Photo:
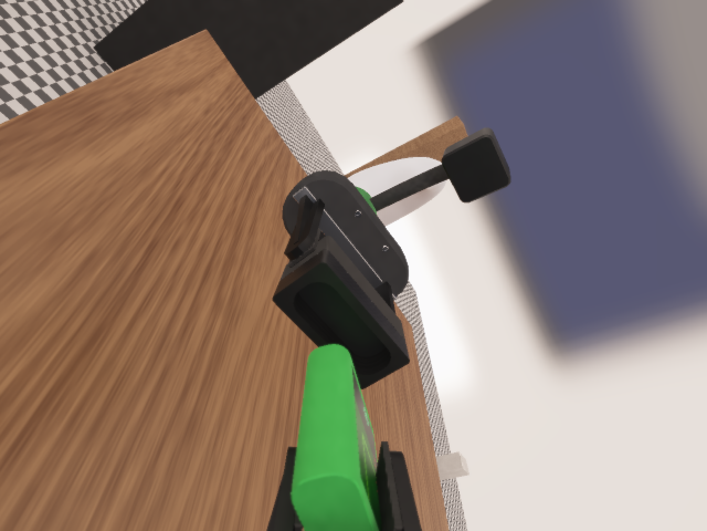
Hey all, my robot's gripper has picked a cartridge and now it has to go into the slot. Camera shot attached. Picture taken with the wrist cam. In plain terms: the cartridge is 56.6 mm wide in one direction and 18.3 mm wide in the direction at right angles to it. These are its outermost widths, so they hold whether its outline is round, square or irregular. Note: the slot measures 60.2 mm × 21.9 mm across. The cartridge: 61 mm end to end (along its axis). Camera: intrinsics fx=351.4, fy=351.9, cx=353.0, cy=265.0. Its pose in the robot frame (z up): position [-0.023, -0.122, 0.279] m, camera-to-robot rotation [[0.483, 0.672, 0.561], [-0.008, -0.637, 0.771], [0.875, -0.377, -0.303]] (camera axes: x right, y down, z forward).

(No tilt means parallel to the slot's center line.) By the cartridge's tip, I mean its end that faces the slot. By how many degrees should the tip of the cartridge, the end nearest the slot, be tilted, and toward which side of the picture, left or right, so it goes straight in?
2.7° to the right
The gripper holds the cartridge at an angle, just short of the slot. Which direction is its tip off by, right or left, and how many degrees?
Left, 2.7 degrees
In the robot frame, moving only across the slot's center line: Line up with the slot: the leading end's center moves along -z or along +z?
+z
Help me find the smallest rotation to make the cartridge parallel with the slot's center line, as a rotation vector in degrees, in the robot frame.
[5, -1, 3]
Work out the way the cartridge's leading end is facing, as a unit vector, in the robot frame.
[0.28, 0.94, -0.20]
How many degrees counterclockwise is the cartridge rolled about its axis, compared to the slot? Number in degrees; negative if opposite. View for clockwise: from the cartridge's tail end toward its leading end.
-22.9
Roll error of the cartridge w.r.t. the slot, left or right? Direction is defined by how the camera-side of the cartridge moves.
Right
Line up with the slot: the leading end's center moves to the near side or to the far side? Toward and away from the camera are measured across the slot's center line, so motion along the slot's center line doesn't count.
Near side
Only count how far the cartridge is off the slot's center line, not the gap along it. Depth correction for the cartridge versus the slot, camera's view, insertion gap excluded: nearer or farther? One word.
nearer
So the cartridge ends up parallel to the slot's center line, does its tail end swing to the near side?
No
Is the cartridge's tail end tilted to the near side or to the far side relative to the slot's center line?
Near side
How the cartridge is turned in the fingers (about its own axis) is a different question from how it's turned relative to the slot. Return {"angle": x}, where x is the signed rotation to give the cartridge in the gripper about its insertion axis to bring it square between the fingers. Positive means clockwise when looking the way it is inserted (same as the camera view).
{"angle": 20.6}
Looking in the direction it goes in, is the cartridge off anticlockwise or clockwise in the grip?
anticlockwise
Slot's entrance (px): (344, 331)
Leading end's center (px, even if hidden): (342, 398)
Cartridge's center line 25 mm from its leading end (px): (343, 444)
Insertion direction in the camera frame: [0.00, -0.42, 0.91]
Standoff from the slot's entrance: 24 mm
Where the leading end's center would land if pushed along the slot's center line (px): (343, 361)
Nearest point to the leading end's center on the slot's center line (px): (342, 365)
